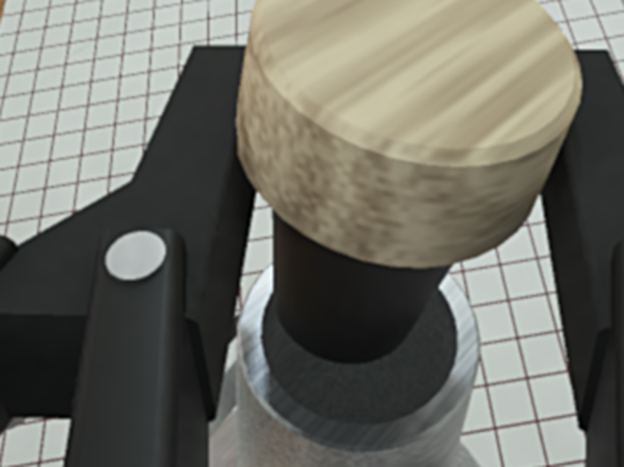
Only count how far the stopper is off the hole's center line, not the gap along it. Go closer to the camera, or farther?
Closer.

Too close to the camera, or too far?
Too far.

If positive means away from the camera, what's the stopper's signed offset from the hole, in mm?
+2.9 mm

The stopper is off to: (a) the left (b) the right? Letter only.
a

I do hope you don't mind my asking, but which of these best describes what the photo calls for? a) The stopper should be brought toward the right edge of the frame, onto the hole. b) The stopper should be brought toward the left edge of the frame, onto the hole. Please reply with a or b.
a

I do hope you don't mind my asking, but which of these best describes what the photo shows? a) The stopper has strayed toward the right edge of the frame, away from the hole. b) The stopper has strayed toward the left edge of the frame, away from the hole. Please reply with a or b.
b

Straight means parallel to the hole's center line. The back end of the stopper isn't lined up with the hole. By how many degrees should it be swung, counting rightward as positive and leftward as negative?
-6.1°

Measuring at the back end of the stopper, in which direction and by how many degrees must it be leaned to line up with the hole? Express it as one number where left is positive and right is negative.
+6.1°

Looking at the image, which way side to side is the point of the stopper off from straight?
Left
